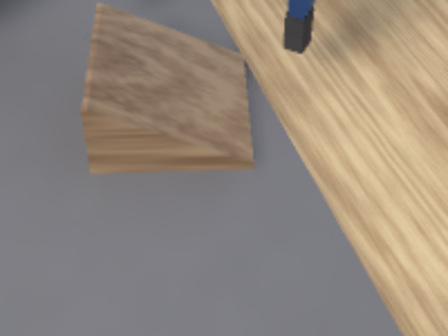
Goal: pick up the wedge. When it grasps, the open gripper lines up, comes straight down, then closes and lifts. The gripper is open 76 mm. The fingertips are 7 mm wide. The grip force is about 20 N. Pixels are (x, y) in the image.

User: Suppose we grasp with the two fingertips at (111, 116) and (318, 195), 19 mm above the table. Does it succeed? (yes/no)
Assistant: no
